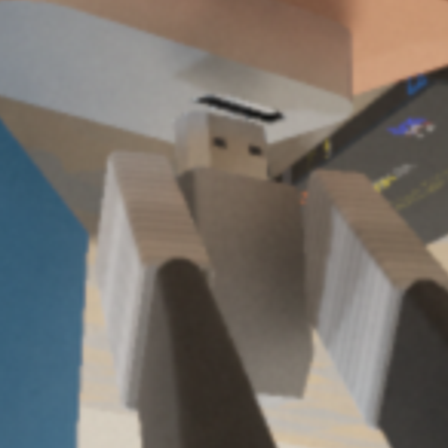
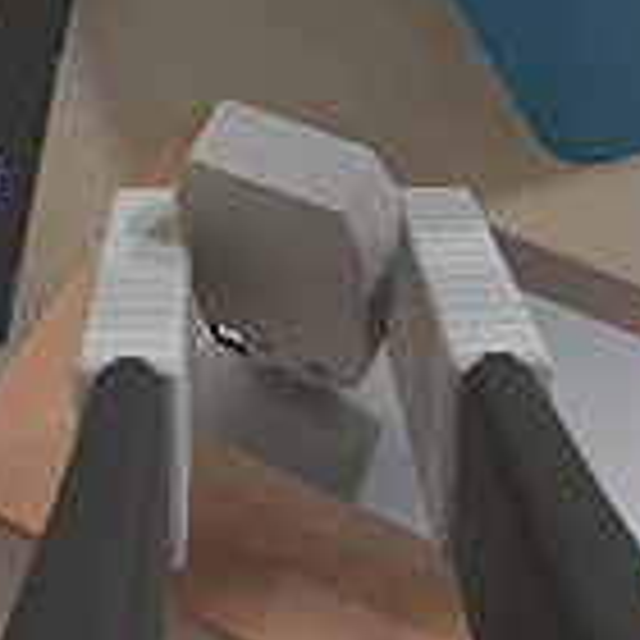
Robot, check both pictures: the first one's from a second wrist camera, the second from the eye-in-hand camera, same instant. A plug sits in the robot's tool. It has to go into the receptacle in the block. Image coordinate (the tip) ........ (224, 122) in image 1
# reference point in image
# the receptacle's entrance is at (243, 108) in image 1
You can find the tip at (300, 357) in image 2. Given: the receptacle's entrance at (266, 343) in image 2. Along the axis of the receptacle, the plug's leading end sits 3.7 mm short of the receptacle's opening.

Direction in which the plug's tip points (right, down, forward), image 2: [0.09, 0.58, 0.81]
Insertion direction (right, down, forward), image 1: [0.06, -0.95, 0.31]
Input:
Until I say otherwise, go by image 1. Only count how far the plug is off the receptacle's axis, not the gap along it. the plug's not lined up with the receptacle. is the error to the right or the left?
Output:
to the left
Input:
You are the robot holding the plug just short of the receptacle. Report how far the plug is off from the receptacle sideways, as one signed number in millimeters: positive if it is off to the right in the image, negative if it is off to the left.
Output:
-2.5 mm
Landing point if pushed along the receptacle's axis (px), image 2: (299, 375)
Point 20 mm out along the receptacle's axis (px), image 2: (268, 235)
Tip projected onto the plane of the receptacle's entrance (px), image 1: (225, 96)
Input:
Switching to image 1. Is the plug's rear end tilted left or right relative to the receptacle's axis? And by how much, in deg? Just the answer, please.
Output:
Right, 5°
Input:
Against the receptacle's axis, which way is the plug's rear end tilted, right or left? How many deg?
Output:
Right, 5°
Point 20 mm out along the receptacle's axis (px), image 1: (240, 248)
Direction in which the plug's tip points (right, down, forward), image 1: [-0.03, -0.93, 0.37]
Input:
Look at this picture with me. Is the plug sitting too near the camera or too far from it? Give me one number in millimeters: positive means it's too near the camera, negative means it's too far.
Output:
+4.8 mm
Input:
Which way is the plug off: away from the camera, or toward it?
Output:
toward
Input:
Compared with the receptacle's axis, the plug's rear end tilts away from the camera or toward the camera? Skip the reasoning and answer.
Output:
Toward
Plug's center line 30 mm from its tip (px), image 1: (240, 340)
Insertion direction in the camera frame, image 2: [0.01, 0.64, 0.77]
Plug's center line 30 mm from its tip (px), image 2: (286, 203)
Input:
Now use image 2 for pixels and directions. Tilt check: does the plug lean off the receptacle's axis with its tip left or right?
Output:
Right
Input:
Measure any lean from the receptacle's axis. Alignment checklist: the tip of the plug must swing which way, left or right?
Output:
left
